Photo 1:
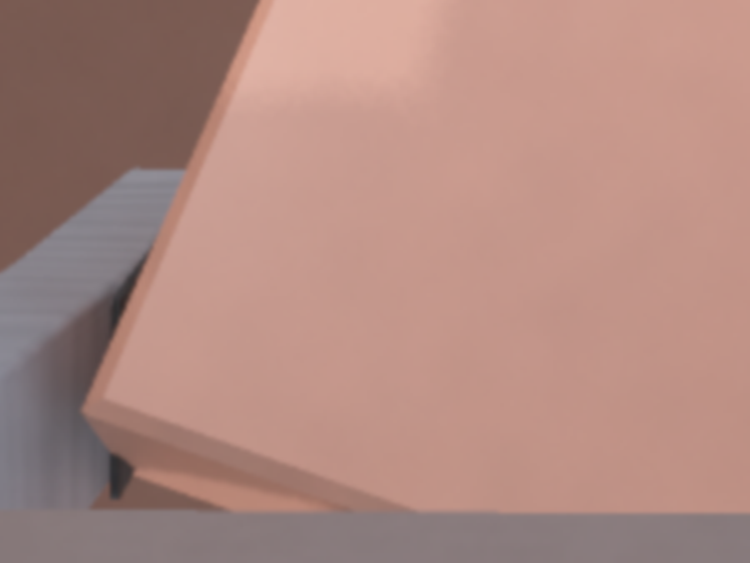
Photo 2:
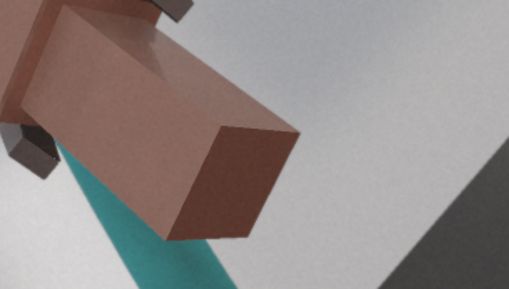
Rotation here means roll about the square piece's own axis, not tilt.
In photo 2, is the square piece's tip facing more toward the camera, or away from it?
toward
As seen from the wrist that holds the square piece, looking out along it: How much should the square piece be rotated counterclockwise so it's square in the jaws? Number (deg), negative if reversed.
17.2
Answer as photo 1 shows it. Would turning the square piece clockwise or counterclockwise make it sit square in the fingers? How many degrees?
counterclockwise, 17.2 deg
